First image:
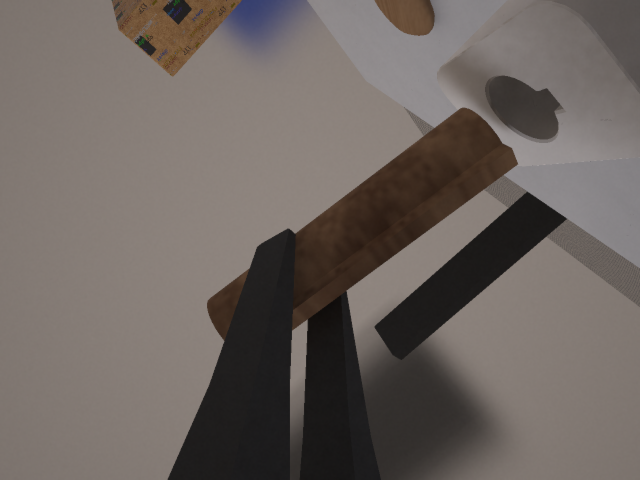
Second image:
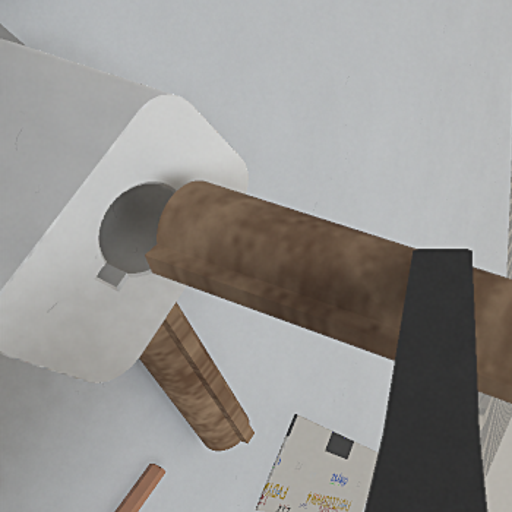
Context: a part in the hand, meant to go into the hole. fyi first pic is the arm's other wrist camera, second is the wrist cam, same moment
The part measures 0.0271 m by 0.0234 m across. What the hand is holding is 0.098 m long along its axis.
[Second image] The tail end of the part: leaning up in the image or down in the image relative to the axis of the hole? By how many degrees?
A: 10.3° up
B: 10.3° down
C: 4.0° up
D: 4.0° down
C
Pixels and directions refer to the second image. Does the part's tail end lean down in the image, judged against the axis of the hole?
no
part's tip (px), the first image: (482, 139)
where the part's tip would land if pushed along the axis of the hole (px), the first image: (509, 113)
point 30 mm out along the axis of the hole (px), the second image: (232, 268)
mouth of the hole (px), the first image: (520, 110)
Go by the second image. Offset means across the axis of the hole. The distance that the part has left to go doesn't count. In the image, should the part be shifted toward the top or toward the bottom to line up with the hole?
Toward the bottom
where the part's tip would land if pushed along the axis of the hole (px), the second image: (160, 211)
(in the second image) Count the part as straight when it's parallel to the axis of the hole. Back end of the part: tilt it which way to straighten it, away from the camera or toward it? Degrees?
Toward the camera, 7.9°
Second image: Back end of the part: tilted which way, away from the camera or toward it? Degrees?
Away from the camera, 7.9°
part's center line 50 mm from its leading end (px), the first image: (351, 237)
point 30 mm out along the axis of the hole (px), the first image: (447, 182)
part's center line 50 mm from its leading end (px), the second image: (368, 284)
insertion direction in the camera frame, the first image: [0.71, -0.71, -0.01]
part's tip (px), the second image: (191, 224)
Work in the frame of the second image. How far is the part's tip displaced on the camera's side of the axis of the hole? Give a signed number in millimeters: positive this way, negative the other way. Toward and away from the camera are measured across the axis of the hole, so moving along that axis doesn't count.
-1.2
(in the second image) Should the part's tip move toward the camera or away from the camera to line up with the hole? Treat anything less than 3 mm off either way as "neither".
neither
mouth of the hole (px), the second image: (146, 229)
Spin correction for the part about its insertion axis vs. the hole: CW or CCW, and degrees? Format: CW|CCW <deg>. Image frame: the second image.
CCW 24.5
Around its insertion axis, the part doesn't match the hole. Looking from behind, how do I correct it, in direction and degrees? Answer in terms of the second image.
Counter-clockwise by 24.5°
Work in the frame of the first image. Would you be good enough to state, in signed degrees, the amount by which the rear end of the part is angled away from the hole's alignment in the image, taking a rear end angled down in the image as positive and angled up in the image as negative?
-8.3°
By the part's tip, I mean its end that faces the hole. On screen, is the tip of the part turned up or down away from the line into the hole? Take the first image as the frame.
down
